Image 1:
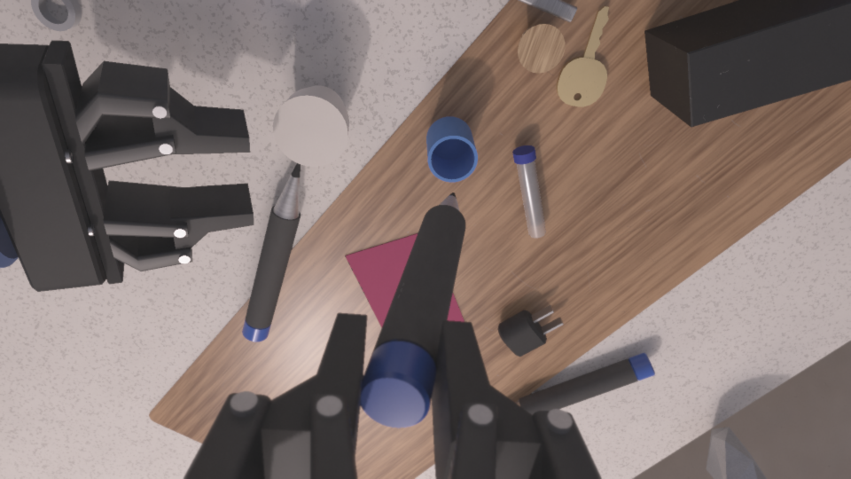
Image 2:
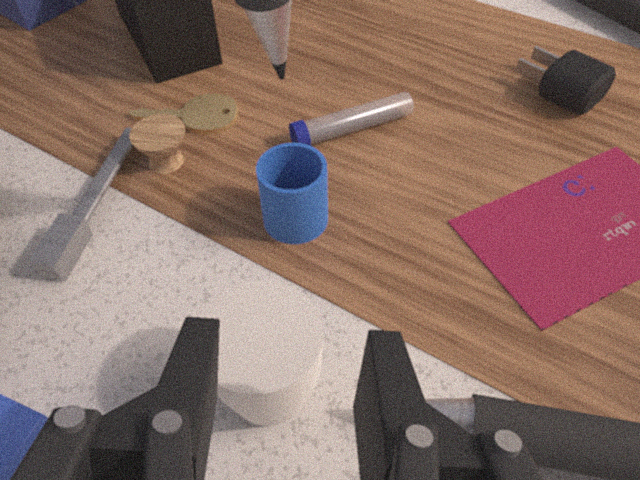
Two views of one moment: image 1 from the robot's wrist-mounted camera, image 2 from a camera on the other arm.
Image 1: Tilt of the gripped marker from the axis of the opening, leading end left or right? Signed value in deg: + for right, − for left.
9

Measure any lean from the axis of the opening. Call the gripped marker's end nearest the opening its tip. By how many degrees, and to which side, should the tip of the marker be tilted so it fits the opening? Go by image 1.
9° to the left

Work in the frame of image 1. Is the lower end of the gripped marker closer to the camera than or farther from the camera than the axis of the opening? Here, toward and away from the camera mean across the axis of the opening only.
closer

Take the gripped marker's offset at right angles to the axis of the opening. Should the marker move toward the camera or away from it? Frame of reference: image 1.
away

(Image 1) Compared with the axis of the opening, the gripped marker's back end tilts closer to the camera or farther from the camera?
closer

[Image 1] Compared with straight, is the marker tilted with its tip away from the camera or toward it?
It's tilted with its tip away from the camera.

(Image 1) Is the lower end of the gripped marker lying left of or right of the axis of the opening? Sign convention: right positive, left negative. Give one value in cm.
-0.24

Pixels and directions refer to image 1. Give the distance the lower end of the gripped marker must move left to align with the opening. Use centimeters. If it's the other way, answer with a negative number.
-0.24
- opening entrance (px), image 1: (452, 159)
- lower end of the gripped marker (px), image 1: (453, 194)
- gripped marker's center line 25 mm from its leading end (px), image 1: (446, 217)
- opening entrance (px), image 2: (291, 167)
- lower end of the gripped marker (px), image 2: (282, 77)
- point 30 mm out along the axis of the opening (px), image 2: (285, 98)
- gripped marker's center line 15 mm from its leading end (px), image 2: (274, 39)
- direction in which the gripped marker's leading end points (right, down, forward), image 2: [0.08, 0.46, 0.88]
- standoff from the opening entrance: 3.96 cm
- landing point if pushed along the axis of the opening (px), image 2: (290, 172)
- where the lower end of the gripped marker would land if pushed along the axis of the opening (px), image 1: (447, 158)

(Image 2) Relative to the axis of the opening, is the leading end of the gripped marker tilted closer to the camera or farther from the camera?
farther
